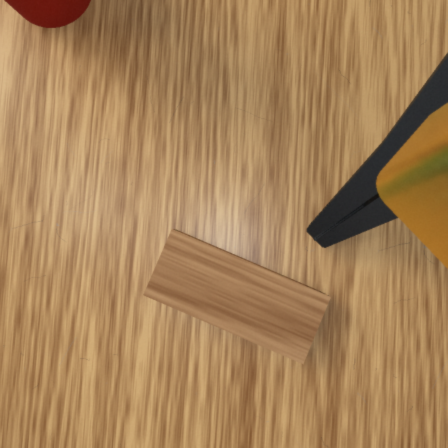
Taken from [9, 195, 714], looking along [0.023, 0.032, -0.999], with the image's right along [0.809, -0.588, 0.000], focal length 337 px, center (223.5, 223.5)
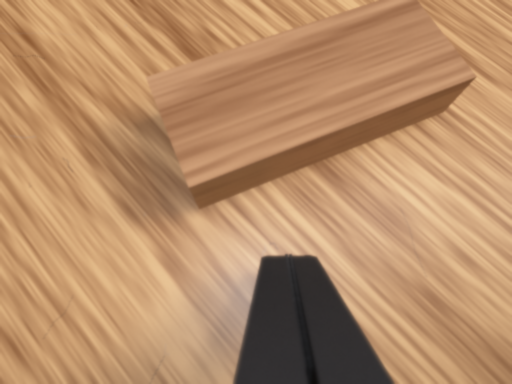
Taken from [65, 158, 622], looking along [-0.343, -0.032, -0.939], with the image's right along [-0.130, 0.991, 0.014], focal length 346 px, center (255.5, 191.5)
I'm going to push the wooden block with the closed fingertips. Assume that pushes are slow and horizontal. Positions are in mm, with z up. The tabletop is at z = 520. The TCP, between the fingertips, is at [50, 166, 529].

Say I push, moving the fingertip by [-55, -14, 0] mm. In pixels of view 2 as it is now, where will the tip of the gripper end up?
[261, 87]

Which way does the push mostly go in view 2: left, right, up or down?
up

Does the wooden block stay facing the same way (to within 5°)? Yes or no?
No
